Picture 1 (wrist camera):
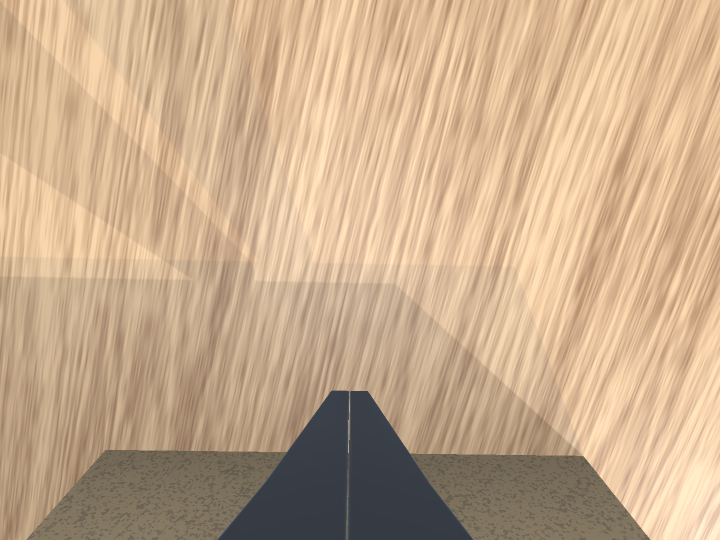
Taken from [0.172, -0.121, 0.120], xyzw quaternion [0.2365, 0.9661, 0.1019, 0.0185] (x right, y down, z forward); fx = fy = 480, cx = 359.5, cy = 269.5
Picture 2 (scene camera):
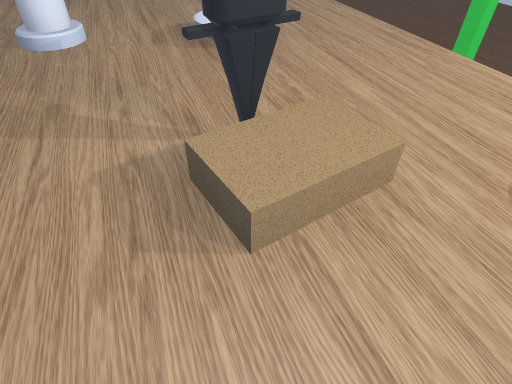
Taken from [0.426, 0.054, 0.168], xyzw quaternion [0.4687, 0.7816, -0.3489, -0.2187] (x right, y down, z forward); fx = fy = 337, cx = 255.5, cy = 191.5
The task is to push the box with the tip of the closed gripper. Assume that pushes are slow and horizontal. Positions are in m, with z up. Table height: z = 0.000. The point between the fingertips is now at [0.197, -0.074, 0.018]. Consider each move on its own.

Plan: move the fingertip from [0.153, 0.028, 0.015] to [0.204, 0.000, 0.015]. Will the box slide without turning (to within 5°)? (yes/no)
yes

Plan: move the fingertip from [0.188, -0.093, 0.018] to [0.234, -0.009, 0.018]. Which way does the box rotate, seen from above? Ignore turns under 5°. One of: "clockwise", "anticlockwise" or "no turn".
no turn

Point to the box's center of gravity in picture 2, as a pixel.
[293, 161]

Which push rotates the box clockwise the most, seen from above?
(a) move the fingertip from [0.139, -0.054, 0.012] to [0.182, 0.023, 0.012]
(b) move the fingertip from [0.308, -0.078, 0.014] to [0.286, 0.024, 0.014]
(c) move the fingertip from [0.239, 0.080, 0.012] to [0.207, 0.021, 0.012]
(a)

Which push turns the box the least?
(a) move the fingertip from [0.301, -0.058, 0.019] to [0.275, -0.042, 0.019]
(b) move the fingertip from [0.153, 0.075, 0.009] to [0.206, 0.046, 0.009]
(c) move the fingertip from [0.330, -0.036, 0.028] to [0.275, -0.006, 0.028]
(a)

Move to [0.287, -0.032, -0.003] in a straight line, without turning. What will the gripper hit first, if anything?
The box

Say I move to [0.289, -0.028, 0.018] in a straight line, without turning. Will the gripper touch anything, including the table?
Yes

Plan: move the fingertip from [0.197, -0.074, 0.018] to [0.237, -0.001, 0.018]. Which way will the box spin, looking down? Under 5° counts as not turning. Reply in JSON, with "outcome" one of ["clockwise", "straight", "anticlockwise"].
{"outcome": "straight"}

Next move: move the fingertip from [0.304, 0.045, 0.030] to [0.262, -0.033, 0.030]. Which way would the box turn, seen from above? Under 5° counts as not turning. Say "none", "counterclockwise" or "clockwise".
clockwise

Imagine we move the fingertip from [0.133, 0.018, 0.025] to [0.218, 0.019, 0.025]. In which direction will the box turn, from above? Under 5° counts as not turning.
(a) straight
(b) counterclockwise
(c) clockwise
c
